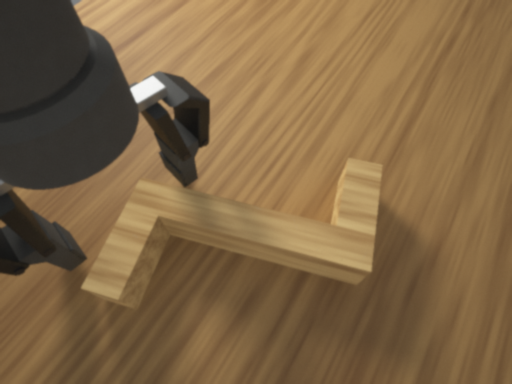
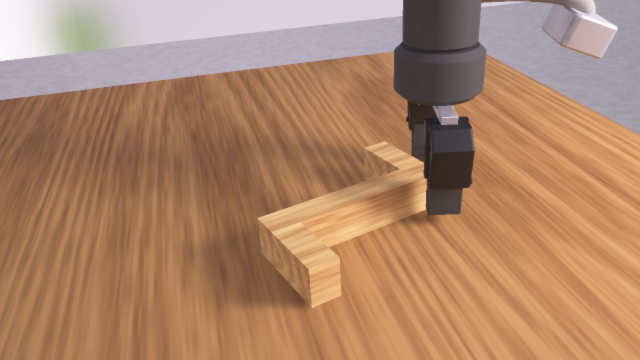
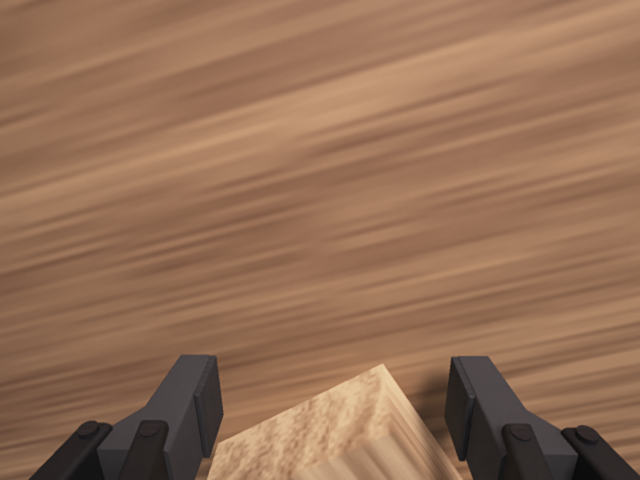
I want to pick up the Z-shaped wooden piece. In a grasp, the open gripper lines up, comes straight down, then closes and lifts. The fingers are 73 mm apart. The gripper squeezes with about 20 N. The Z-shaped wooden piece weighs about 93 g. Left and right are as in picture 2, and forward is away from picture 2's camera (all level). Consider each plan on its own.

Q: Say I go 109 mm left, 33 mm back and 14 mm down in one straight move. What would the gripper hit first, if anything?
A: The Z-shaped wooden piece

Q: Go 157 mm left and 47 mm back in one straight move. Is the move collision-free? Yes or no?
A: No

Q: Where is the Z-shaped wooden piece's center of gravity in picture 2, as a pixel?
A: (354, 210)

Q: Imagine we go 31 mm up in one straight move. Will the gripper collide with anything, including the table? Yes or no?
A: No

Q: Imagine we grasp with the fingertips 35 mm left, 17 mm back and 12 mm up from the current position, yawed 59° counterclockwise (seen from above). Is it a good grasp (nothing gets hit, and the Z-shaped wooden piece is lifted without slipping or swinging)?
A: Yes

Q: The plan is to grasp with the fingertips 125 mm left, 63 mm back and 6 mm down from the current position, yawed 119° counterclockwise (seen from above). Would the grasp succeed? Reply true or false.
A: false

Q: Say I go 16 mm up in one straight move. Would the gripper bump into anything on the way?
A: No

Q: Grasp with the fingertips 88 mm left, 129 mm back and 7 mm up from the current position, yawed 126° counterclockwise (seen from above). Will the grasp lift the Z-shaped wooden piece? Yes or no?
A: Yes

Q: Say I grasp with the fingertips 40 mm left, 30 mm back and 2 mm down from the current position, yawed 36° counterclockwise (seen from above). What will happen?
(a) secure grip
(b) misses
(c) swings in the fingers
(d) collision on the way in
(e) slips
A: a

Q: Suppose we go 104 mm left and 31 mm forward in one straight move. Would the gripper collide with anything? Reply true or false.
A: true

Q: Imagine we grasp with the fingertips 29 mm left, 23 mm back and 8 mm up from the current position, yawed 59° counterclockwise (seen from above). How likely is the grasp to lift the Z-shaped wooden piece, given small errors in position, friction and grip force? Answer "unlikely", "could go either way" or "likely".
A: likely

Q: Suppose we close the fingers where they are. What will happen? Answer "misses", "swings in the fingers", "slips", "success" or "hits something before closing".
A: slips

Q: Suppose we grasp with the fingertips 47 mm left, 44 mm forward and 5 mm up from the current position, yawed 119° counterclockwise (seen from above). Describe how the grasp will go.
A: It's held firmly, and lifts cleanly.

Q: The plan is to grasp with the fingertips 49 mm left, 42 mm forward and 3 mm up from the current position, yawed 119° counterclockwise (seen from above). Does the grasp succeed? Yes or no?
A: Yes
